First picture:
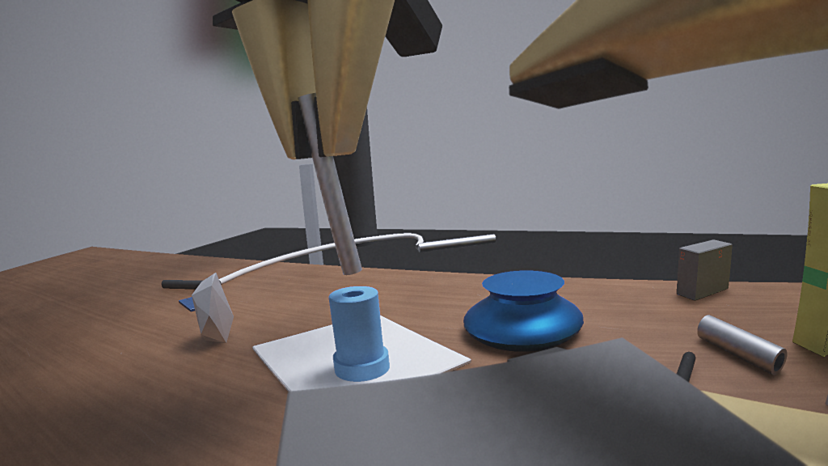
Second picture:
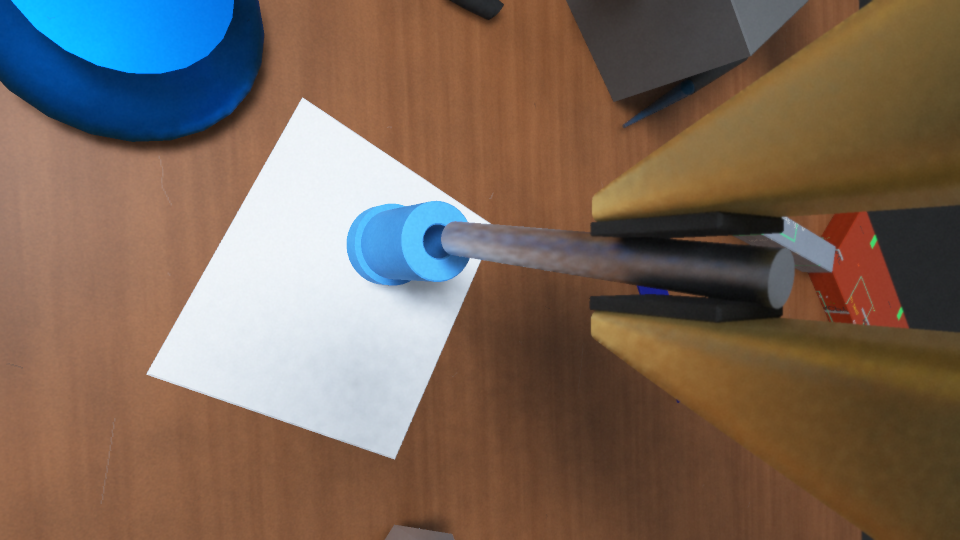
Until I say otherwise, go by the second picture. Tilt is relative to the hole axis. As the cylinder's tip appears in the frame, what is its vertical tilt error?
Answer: Tip tilted up
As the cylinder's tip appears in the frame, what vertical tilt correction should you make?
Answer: Tip tilted down
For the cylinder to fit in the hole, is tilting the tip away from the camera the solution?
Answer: Yes
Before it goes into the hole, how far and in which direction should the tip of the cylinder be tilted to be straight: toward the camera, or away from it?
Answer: 6° away from the camera
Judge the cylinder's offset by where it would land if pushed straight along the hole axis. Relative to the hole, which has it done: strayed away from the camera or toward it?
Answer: toward
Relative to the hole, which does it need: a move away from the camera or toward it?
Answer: away
